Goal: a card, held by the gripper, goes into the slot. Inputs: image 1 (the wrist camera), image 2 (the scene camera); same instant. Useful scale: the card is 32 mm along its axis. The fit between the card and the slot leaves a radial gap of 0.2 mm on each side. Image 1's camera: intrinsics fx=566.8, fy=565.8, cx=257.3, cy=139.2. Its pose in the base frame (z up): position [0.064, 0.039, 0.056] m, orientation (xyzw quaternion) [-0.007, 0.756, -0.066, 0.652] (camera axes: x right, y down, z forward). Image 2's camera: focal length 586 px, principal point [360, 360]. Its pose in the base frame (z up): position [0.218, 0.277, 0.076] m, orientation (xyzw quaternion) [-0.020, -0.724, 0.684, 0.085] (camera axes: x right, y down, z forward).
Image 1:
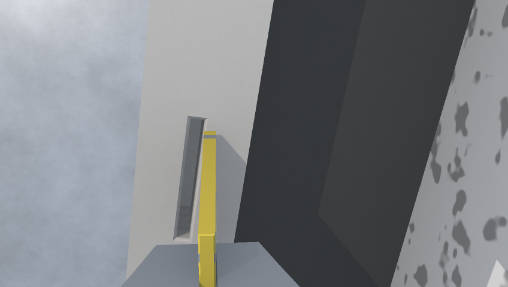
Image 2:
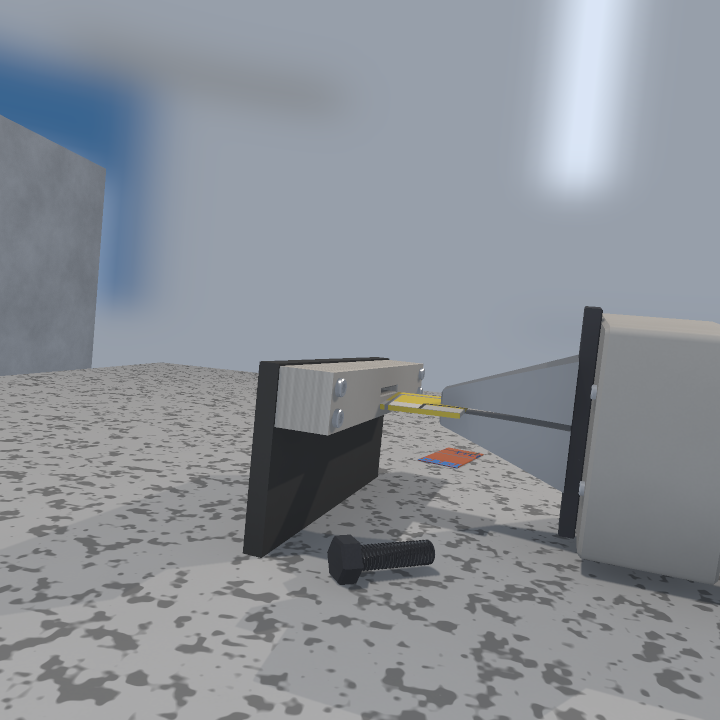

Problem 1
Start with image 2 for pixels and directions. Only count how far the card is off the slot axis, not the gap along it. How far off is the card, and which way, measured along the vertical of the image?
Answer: 4.0 mm toward the bottom
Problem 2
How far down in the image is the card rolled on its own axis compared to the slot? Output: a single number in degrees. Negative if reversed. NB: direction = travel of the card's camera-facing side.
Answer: 8
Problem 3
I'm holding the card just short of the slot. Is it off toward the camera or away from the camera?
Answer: It's off toward the camera.
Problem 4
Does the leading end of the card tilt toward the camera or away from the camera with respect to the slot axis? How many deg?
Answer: 2° away
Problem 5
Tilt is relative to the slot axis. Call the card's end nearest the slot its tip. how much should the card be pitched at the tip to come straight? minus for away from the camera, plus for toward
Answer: +2°
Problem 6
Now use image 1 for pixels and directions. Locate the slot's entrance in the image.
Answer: [189, 182]
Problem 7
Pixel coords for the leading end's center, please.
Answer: [210, 190]
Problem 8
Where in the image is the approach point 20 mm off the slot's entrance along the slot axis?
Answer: [187, 243]
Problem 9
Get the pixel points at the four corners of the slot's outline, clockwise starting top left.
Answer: [190, 119], [204, 120], [189, 240], [176, 238]
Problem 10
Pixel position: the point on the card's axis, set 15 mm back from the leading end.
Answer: [209, 237]
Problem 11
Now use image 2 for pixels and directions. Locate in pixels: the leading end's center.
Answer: [389, 400]
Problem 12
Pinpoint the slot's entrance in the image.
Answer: [389, 390]
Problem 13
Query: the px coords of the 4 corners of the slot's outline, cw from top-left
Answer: [381, 389], [397, 385], [396, 391], [380, 395]
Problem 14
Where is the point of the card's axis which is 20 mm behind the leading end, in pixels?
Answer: [436, 405]
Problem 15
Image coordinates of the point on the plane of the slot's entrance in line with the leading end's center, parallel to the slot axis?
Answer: [387, 399]
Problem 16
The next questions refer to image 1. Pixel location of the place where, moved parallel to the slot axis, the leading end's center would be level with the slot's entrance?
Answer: [210, 189]
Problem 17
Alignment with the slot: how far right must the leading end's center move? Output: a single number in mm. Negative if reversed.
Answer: -3.8
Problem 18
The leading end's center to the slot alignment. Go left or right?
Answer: left
